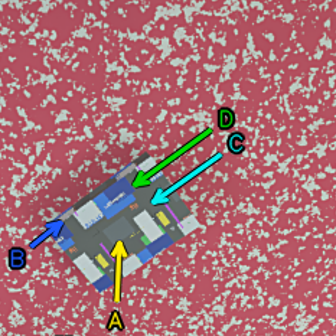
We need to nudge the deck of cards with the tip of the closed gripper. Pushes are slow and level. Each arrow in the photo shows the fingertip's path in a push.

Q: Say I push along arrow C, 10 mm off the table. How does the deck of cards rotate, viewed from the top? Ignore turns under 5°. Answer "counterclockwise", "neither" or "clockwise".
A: neither
